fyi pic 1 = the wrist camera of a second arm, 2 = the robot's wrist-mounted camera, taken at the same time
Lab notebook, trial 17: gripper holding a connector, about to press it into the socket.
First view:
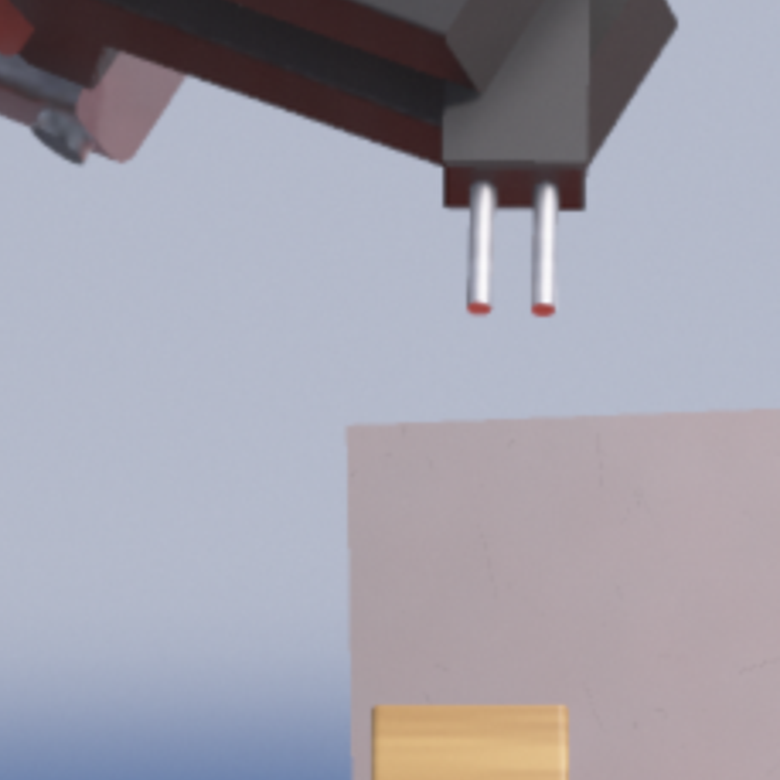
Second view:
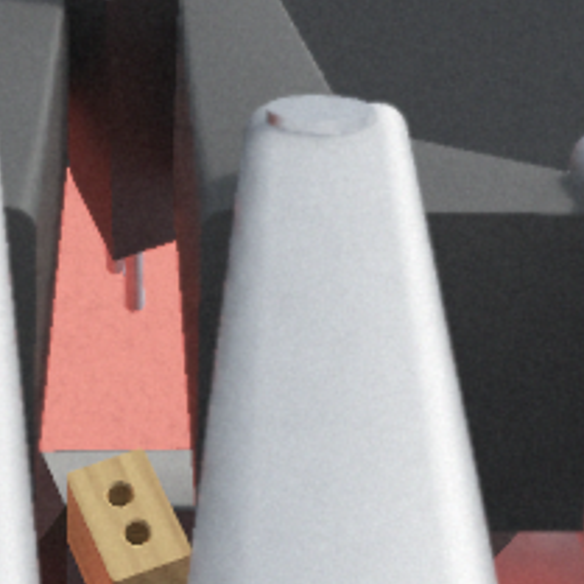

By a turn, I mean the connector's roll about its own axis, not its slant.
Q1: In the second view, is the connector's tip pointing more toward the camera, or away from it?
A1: away
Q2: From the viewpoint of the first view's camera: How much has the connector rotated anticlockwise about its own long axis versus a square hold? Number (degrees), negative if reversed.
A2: -21.8
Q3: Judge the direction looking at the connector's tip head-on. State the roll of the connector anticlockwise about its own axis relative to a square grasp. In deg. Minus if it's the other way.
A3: -21.8
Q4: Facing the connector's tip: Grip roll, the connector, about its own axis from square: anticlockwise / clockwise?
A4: clockwise
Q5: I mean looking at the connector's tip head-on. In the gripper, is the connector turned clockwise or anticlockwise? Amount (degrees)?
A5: 21.8 degrees clockwise
